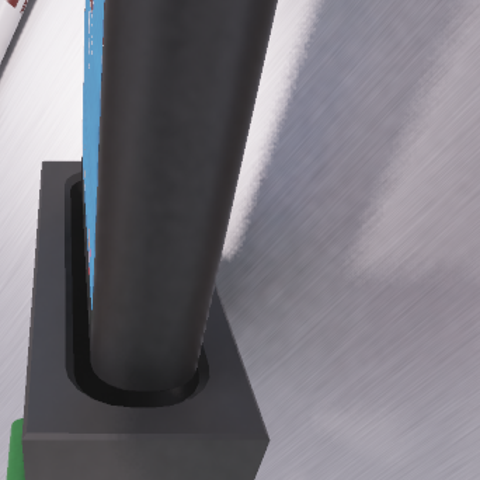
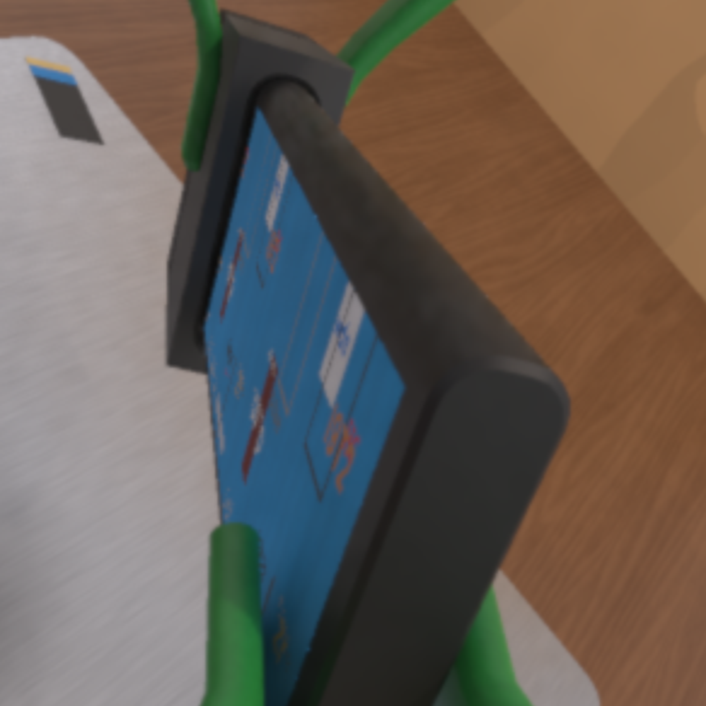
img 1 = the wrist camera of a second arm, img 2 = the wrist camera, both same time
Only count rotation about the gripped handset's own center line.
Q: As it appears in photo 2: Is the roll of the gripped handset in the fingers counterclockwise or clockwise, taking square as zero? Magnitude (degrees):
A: Clockwise, 17°
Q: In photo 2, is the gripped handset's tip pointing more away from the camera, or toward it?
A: Away
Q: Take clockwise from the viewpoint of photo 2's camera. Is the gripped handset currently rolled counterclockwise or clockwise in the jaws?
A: Clockwise
